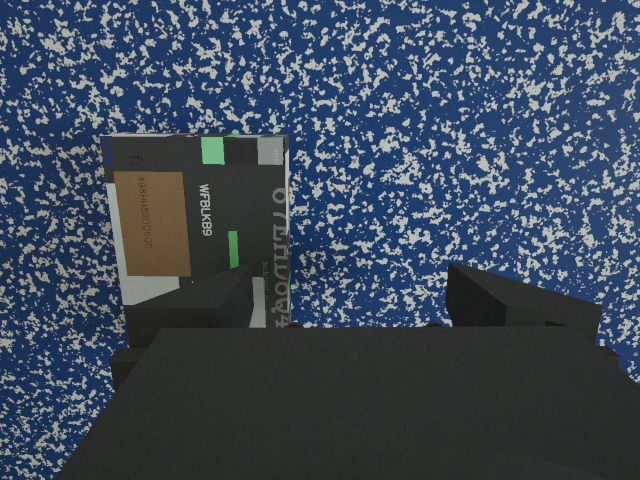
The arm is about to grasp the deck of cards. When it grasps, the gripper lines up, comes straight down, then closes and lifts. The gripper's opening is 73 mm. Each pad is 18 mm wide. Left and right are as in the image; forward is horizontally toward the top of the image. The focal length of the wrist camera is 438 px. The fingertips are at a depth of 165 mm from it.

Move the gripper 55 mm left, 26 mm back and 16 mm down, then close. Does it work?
Yes.

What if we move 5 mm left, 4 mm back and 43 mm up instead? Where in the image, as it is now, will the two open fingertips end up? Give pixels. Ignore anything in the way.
(212, 359) and (468, 358)

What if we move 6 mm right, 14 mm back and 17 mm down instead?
(273, 300) and (446, 299)

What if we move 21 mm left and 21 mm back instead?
(201, 335) and (387, 334)
